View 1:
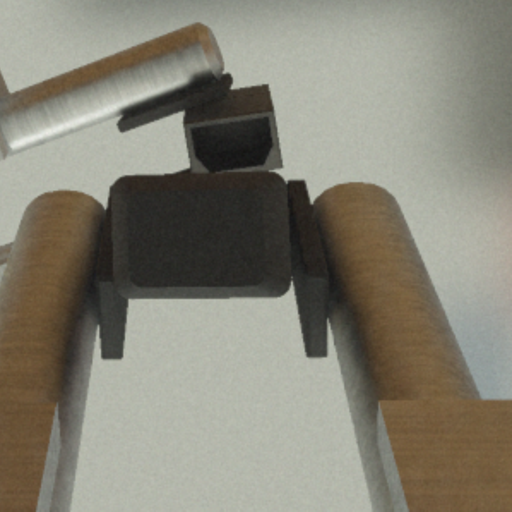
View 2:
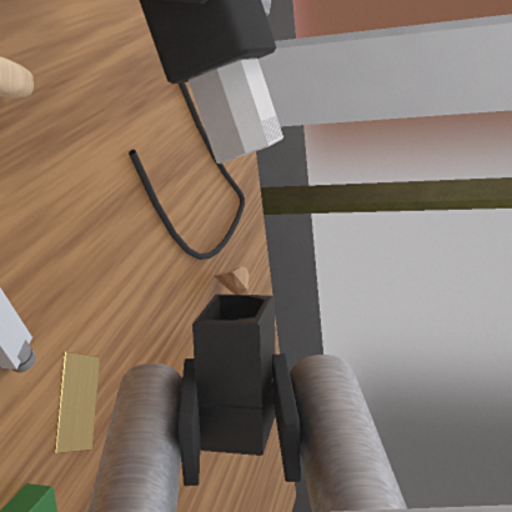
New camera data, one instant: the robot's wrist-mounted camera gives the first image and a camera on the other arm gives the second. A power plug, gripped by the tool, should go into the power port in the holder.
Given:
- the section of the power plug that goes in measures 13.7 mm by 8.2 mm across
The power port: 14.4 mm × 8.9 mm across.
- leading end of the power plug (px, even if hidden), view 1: (222, 220)
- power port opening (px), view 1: (233, 145)
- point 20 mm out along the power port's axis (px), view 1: (234, 177)
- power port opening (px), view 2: (235, 307)
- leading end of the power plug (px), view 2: (253, 150)
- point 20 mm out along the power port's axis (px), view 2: (231, 194)
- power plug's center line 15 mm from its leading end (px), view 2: (222, 59)
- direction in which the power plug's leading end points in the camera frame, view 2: [0.34, 0.93, 0.16]
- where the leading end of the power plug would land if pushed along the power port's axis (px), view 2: (257, 312)
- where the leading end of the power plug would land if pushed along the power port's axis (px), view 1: (222, 170)

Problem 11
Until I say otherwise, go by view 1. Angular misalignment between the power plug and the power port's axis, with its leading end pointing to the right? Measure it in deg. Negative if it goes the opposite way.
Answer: 3

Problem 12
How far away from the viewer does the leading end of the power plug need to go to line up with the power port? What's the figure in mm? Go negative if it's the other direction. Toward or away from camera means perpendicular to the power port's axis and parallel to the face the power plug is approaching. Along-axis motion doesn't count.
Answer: -4.7

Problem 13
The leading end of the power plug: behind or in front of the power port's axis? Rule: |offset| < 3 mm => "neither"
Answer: behind

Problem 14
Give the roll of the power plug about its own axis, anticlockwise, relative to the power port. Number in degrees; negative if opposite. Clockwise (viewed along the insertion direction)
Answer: -6

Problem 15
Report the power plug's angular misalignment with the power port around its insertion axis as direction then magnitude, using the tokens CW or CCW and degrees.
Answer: CW 6

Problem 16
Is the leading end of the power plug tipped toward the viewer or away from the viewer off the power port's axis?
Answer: away

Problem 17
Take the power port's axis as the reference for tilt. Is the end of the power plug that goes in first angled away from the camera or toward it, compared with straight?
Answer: away

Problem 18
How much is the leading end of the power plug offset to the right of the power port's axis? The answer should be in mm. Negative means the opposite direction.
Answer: -2.0

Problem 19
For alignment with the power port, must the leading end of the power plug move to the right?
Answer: yes

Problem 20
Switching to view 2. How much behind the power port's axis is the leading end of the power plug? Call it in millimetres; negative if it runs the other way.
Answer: -3.4

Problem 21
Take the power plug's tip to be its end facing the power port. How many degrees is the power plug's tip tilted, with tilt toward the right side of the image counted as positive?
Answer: 17°

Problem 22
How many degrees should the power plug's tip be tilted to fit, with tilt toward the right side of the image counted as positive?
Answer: -17°
